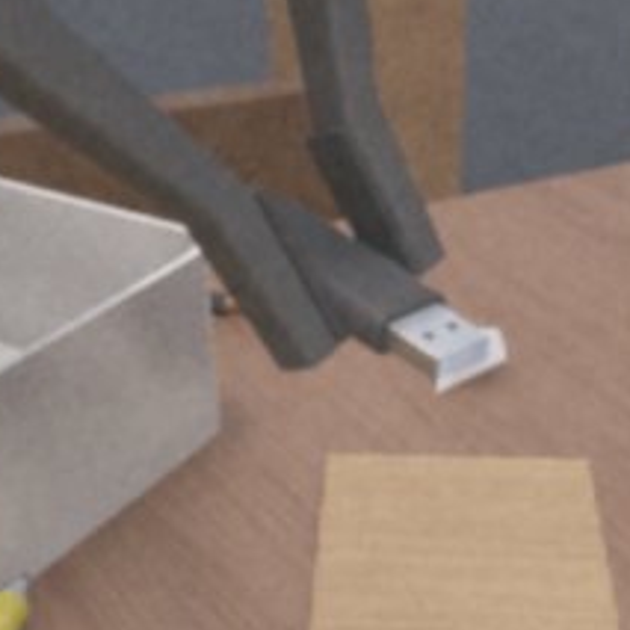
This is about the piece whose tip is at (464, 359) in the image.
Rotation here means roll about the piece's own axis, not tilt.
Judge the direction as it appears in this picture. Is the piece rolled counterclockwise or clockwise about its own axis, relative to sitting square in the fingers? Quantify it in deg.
13 deg clockwise
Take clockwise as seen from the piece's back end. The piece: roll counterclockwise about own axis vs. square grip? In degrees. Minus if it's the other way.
13
